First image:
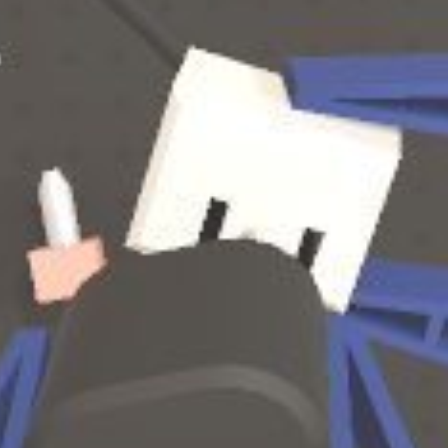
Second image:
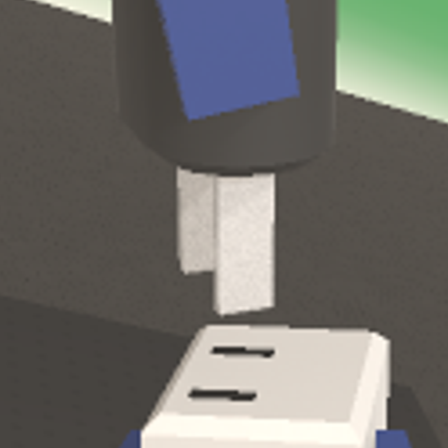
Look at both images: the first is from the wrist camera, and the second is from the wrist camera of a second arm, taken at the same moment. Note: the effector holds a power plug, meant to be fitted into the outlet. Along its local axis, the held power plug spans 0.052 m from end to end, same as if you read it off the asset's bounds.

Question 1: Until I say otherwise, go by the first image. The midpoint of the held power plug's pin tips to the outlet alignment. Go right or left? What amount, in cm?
0.62 cm right

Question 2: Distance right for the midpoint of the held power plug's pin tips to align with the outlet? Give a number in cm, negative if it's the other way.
0.62

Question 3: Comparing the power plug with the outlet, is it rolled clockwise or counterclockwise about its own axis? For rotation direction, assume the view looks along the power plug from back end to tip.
Counterclockwise

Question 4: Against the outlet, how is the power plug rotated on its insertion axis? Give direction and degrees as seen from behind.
Anticlockwise 29.7°

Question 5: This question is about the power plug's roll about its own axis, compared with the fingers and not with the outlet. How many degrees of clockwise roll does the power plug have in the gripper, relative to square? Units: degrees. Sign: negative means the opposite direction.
-10.3
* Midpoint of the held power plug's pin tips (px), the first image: (203, 261)
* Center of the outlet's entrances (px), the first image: (259, 239)
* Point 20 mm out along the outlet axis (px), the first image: (245, 304)
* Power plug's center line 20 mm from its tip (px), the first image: (194, 330)
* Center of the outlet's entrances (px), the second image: (232, 372)
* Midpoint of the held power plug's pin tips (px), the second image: (225, 289)
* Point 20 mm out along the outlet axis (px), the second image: (228, 201)
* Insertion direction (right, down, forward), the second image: [-0.02, 0.93, 0.36]
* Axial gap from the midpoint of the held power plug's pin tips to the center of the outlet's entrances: 0.77 cm
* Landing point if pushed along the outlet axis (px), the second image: (227, 351)
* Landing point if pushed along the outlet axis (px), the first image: (210, 238)

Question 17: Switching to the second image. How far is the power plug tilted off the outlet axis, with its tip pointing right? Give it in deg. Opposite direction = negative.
-0.7

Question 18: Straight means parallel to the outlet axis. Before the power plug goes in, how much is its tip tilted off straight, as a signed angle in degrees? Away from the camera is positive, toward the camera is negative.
+3.7°
